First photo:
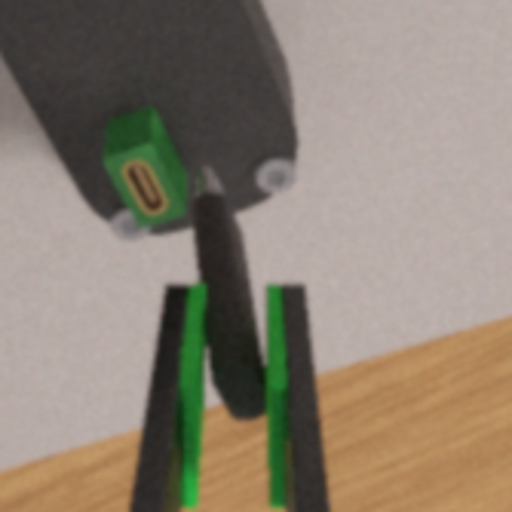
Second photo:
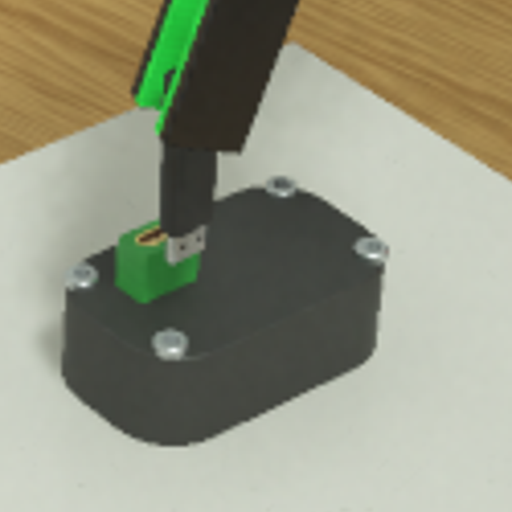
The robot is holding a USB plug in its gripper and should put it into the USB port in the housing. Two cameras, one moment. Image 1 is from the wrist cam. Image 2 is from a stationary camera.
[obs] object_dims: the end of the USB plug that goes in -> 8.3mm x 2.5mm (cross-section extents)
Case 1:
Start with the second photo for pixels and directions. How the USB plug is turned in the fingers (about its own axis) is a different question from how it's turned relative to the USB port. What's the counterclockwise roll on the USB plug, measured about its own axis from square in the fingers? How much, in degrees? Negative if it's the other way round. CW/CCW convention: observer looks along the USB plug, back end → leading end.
+20.2
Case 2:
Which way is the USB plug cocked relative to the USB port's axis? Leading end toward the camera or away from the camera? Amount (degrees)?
5.4° away
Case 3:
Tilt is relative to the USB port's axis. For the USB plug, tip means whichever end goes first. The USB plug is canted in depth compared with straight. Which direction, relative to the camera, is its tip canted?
Away from the camera
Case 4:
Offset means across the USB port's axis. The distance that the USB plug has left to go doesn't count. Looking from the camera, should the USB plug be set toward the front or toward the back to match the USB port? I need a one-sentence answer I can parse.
It should be set toward the back.
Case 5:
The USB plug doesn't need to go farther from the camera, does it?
Yes, it does.
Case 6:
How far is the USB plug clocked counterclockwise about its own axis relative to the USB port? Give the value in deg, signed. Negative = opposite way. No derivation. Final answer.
-0.6
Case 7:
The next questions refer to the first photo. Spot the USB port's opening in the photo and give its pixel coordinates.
[145, 187]
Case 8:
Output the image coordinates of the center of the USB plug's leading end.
[212, 187]
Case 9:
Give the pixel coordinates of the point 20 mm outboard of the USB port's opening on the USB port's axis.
[140, 272]
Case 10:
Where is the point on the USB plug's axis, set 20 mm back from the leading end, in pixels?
[225, 280]
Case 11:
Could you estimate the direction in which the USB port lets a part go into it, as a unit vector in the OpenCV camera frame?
[-0.03, -0.60, 0.80]
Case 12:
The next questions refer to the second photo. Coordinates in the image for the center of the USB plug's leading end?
[185, 253]
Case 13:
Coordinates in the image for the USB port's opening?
[159, 234]
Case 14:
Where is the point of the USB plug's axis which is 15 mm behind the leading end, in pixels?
[188, 187]
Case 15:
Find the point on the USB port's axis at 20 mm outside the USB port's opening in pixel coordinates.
[165, 140]
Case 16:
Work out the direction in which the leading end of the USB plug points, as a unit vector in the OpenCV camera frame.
[0.03, 0.79, 0.61]
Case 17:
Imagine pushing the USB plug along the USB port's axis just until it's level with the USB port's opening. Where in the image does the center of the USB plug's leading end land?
[185, 264]
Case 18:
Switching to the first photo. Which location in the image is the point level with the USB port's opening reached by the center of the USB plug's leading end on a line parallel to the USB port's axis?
[212, 178]
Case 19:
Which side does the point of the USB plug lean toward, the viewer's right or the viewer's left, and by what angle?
The viewer's left, 4.5°
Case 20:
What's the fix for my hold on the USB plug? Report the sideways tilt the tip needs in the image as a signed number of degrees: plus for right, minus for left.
4.5°
